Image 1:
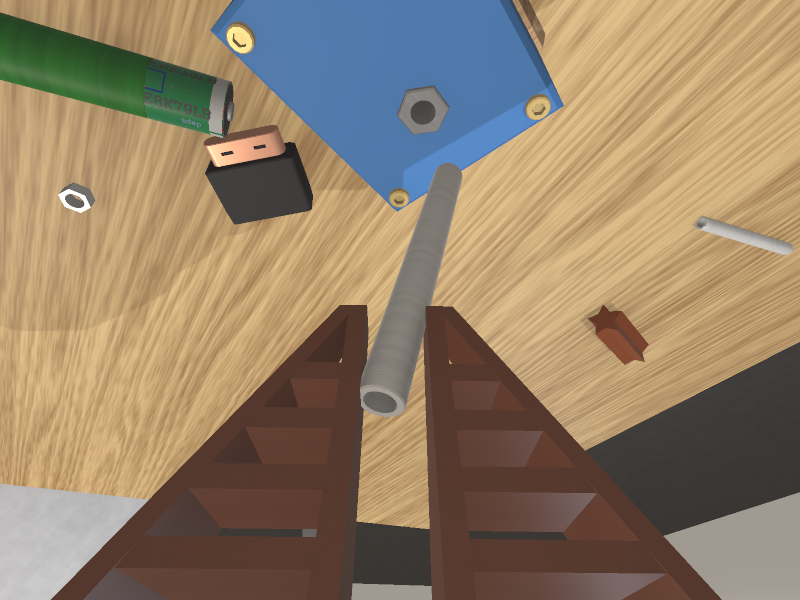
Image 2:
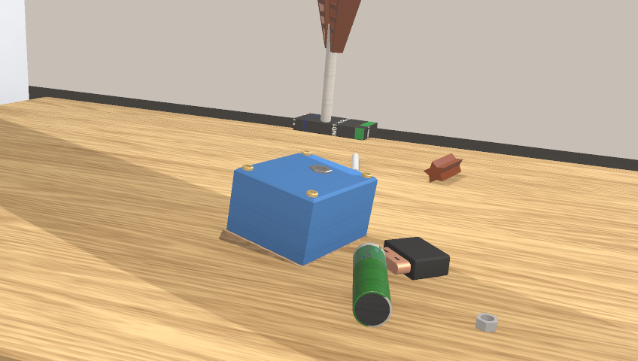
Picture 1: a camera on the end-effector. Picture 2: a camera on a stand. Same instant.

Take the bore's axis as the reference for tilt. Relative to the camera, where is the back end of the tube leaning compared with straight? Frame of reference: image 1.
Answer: Toward the camera

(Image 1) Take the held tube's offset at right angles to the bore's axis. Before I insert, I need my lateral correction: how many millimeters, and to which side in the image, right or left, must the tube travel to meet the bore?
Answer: 5 mm, left

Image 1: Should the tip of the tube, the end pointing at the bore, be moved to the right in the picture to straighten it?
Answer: No

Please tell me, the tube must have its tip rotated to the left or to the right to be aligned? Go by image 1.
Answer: To the left.
